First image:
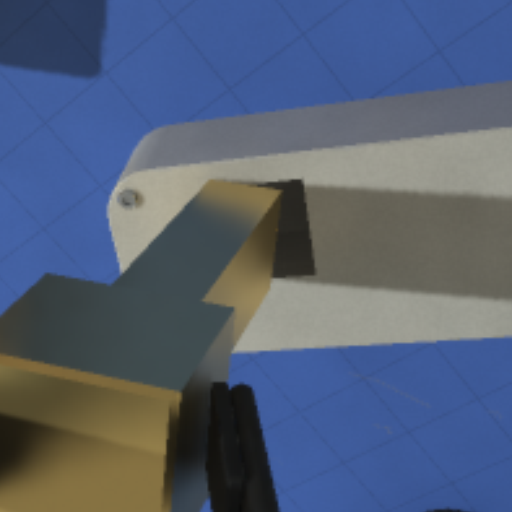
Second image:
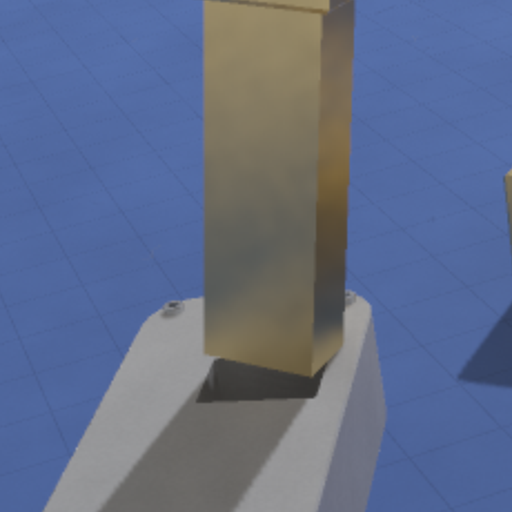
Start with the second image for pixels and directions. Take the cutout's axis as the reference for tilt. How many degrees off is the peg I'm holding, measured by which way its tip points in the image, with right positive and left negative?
-10°
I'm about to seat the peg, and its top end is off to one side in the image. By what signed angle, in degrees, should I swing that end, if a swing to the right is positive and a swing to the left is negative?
-10°
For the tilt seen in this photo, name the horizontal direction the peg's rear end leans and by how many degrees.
Right, 10°
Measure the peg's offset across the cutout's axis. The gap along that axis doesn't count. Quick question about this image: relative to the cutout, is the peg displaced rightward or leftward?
It's displaced rightward.
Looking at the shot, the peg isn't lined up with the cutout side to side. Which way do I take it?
Left
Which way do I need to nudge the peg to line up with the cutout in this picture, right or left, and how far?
Left, 2.7 mm
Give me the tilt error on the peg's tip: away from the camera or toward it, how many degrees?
Toward the camera, 2°
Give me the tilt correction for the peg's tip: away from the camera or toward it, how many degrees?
Away from the camera, 2°
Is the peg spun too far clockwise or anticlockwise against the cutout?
clockwise
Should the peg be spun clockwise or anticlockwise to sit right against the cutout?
anticlockwise
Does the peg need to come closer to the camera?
Yes.
